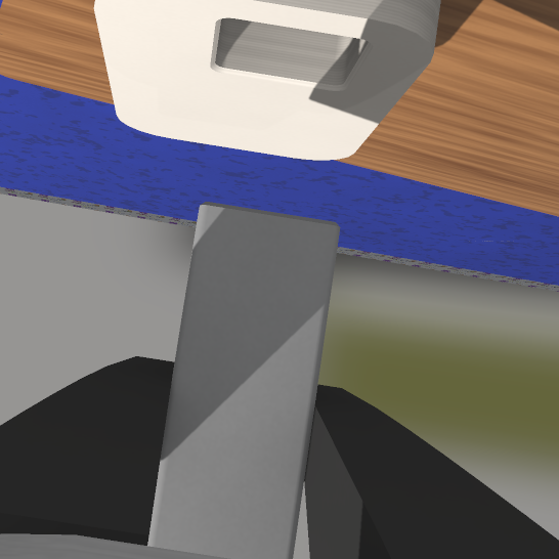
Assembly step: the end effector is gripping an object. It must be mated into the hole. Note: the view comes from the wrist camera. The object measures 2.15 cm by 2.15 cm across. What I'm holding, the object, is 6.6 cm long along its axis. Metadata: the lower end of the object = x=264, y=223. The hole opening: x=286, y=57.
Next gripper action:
It's lined up and straight, so push it straight in.
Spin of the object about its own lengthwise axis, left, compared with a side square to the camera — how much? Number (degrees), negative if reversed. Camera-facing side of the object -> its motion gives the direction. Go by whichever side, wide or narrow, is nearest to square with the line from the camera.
-5
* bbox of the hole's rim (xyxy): [213, 18, 370, 90]
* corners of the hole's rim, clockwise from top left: x=221, y=18, x=370, y=42, x=341, y=90, x=213, y=70
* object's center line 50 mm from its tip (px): x=216, y=534
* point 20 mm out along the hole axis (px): x=268, y=175
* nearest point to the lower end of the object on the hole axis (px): x=261, y=222
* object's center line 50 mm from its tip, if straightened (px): x=217, y=535
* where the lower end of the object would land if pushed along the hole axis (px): x=288, y=57
